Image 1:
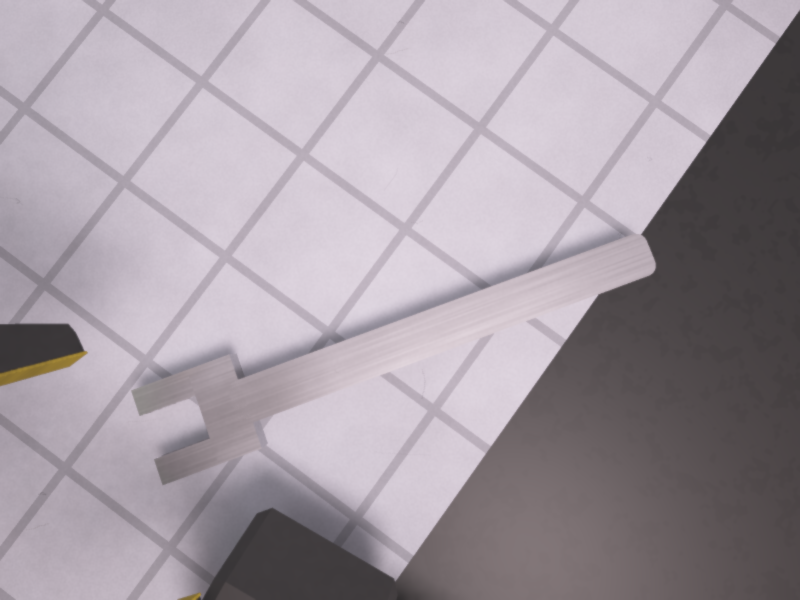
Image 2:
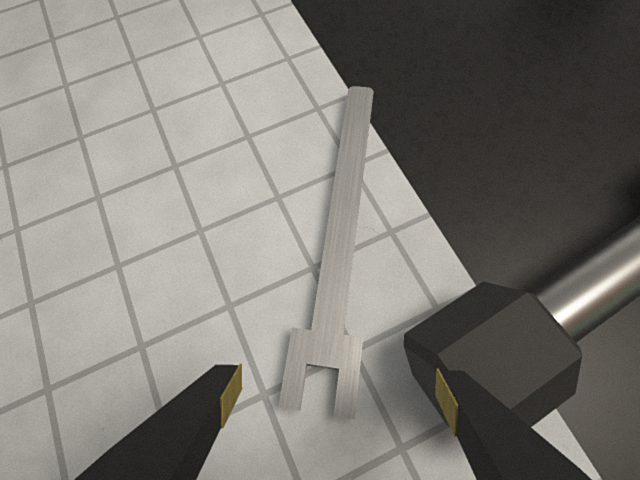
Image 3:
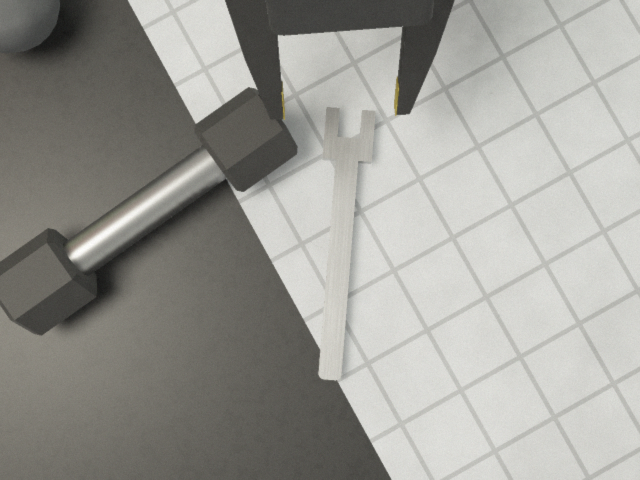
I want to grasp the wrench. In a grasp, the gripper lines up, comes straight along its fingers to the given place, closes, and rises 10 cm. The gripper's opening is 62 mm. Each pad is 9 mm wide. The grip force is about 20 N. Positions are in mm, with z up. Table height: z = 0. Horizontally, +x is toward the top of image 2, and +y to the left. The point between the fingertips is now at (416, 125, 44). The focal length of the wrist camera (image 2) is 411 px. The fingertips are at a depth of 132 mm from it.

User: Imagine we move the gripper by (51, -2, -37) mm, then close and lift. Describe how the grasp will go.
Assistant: It's held firmly, and lifts cleanly.

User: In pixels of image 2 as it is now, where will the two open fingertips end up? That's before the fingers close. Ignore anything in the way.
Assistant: (271, 264) and (408, 266)

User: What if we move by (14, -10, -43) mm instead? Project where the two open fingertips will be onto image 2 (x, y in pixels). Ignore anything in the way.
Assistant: (287, 351) and (432, 354)

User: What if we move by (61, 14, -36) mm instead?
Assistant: (237, 244) and (372, 246)

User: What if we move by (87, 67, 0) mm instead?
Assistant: (96, 154) and (245, 155)

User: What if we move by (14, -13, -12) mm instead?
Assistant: (288, 338) and (461, 342)

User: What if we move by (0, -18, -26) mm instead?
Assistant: (304, 381) and (469, 386)

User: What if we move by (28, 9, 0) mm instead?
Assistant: (222, 293) and (400, 296)
